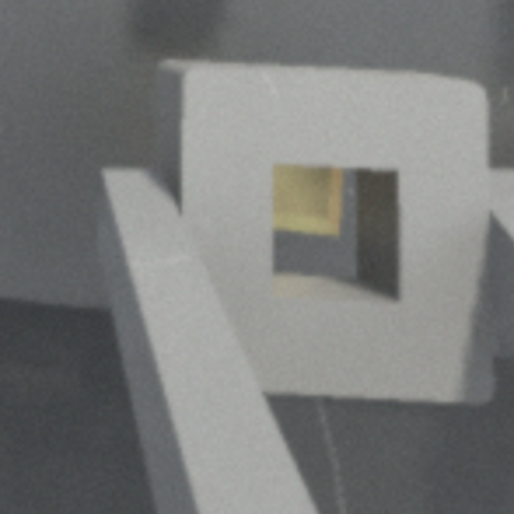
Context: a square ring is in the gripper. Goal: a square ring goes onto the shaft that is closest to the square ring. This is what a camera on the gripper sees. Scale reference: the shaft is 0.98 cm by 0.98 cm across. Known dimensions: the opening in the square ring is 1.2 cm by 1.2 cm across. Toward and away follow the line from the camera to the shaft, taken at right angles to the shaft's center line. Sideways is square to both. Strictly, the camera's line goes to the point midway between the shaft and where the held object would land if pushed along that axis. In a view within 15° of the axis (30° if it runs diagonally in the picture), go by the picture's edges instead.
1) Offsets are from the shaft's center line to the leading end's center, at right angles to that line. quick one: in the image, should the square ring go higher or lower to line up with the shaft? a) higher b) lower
a
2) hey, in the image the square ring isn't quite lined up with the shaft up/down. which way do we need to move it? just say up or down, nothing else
up
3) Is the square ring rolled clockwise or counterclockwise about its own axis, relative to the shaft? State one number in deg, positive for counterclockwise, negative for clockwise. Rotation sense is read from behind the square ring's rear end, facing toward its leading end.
3.6
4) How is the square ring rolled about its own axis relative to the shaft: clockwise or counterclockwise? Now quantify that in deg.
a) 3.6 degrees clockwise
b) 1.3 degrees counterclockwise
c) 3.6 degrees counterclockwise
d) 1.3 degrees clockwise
c
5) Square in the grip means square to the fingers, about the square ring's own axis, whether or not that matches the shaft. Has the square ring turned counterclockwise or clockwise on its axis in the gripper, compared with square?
Clockwise
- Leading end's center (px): (296, 213)
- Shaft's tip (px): (299, 183)
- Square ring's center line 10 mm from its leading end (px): (331, 230)
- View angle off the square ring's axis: 19.8 degrees
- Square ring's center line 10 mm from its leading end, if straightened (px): (331, 231)
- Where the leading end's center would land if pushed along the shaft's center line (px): (294, 211)
